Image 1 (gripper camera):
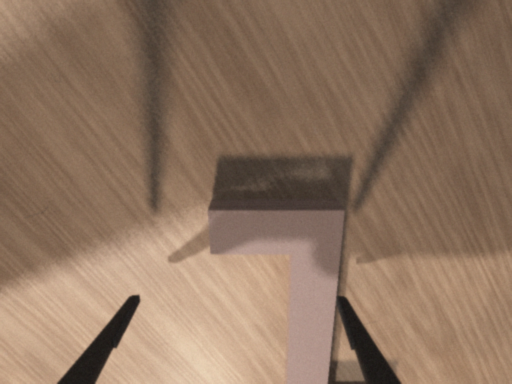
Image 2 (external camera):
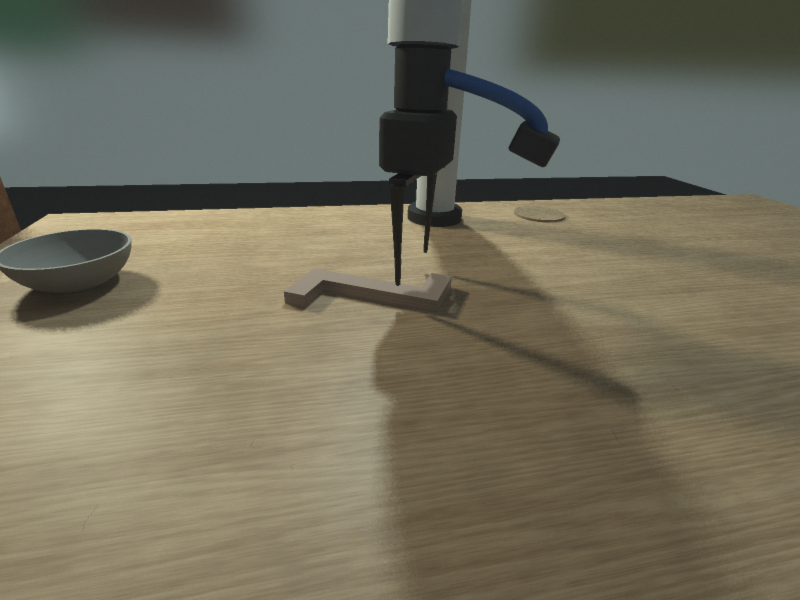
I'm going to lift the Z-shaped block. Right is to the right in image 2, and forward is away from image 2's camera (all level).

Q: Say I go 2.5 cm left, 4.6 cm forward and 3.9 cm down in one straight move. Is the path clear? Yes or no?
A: No
